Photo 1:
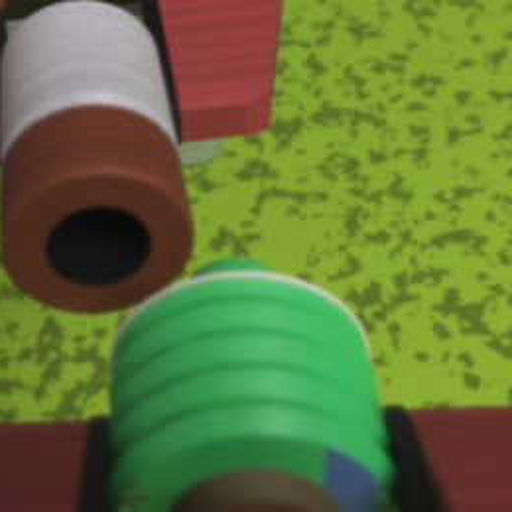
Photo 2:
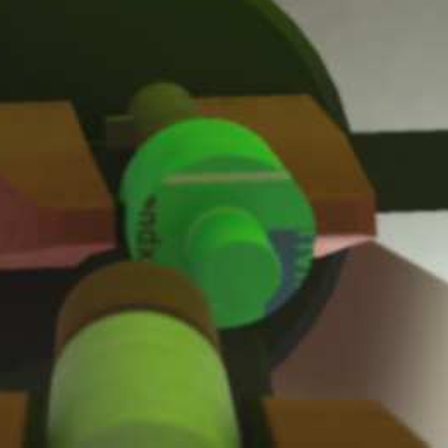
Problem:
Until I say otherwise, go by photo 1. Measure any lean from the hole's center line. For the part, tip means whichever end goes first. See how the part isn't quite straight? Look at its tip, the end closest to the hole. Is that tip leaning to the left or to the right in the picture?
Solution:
Right
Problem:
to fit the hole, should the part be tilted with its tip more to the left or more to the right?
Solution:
left
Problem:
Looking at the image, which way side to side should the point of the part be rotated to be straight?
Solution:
Left
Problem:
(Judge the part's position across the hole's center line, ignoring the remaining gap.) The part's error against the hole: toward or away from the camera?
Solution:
Away
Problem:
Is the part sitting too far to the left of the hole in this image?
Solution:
No
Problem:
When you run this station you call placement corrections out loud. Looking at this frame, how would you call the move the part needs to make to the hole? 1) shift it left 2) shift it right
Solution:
1
